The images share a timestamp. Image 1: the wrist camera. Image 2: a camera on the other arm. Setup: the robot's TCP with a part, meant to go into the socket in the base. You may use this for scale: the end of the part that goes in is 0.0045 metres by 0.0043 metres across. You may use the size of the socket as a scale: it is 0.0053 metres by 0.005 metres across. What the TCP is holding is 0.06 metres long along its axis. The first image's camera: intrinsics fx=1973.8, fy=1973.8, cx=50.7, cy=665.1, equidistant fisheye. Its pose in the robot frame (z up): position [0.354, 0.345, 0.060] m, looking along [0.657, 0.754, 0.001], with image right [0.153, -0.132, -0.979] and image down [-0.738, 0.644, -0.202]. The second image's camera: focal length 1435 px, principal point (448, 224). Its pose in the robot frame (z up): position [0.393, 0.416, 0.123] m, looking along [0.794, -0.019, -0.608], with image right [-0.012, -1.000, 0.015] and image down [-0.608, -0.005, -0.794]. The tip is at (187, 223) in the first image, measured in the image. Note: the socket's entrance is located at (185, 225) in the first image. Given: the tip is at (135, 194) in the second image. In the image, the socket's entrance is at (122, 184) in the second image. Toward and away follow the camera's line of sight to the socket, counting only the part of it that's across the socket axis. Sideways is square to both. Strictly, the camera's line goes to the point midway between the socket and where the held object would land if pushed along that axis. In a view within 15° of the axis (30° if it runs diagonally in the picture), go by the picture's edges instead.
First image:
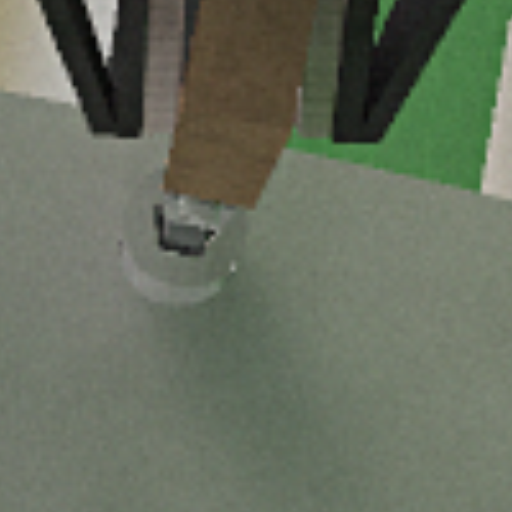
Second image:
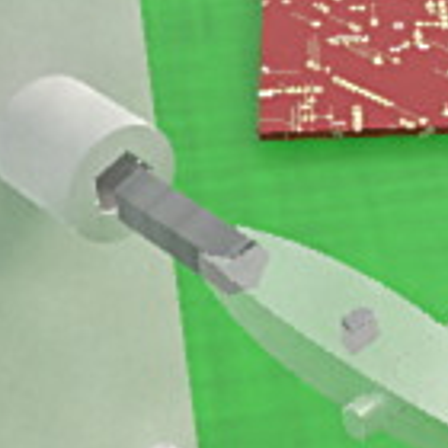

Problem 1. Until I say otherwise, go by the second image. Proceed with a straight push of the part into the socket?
Yes. It's lined up and straight, so guide it straight in.
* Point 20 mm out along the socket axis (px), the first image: (201, 175)
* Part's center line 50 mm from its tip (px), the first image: (241, 60)
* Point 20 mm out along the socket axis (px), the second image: (295, 299)
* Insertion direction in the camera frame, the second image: [-0.73, -0.42, 0.53]
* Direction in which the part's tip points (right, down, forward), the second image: [-0.73, -0.42, 0.53]
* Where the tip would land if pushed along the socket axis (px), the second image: (122, 185)
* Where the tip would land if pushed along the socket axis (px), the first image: (186, 226)
